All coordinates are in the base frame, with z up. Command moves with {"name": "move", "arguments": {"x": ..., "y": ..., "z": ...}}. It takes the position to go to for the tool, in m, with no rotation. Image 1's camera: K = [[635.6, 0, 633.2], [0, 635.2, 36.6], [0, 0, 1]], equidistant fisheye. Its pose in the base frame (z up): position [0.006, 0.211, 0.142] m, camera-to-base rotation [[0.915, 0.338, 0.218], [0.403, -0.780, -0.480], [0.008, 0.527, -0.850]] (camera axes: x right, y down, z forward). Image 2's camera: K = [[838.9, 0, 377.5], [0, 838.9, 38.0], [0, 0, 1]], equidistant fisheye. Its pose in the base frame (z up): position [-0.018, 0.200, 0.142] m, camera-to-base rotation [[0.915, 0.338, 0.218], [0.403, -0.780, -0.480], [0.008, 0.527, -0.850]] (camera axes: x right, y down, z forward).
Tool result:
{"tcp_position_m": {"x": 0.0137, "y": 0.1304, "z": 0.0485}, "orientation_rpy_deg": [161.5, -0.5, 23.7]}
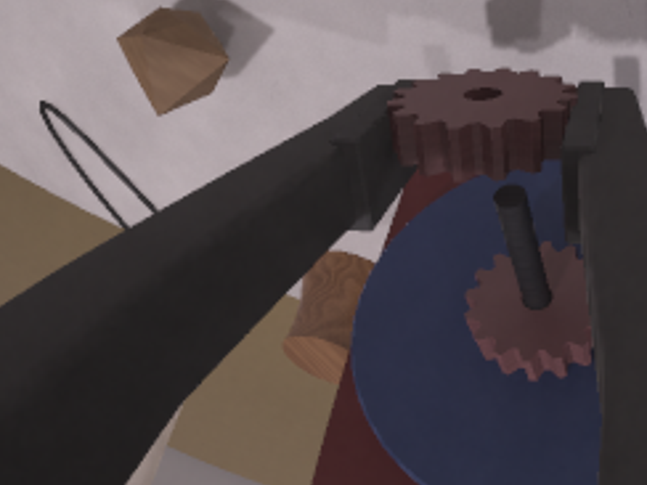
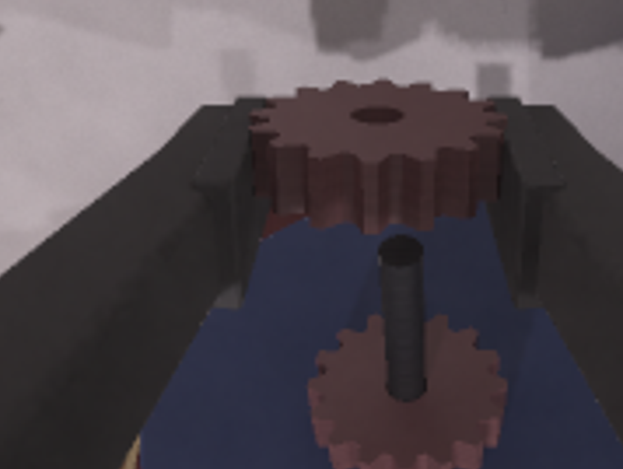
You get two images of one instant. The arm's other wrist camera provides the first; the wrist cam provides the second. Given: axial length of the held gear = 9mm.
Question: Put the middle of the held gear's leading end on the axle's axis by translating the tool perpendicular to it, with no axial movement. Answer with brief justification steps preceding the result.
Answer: Now at {"x": 0.0137, "y": 0.1304, "z": 0.0485}
Move by {"x": 0.0023, "y": 0.0011, "z": 0.0022}
x: 0.0137 + 0.0023 = 0.0160
y: 0.1304 + 0.0011 = 0.1315
z: 0.0485 + 0.0022 = 0.0507
Answer: {"name": "move", "arguments": {"x": 0.0160, "y": 0.1315, "z": 0.0507}}
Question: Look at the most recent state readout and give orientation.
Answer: [161.5, -0.5, 23.7]
